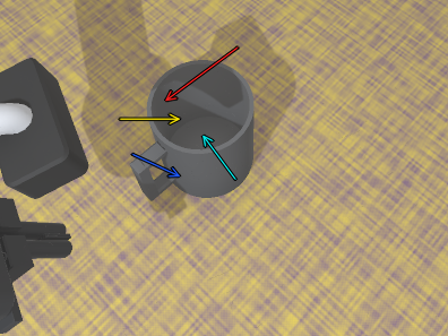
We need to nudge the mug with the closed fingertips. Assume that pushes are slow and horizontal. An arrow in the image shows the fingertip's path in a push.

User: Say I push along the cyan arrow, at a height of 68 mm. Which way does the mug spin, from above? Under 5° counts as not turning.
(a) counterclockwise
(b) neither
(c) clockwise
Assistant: b
